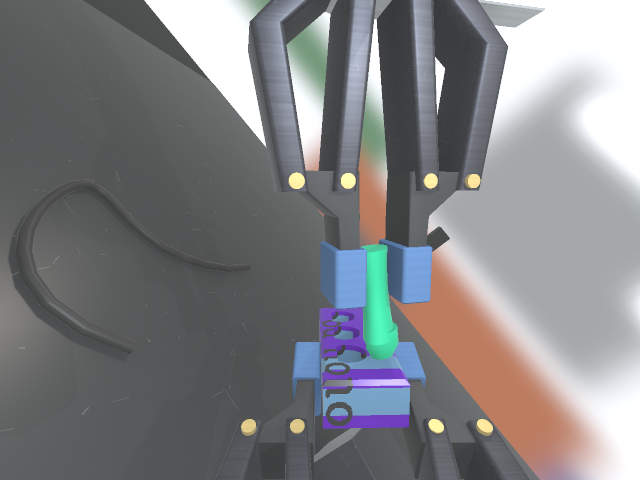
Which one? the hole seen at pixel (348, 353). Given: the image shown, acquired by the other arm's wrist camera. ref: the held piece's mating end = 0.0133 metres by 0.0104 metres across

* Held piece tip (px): (380, 353)
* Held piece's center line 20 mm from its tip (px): (375, 300)
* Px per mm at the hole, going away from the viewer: 1.3
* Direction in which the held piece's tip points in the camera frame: [0.11, 0.99, 0.12]
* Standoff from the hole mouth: 0.21 cm
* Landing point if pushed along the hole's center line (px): (380, 359)
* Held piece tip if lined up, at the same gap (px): (348, 347)
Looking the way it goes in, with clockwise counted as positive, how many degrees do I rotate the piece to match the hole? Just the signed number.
-19.4
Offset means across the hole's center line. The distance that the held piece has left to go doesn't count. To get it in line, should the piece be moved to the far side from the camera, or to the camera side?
To the far side from the camera, 3.4 mm.
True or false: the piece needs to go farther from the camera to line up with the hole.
True
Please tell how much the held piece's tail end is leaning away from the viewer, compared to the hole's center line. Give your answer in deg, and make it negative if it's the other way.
0.4
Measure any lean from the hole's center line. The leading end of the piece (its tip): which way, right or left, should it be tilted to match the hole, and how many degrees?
Left, 5.9°
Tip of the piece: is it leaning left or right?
Right.
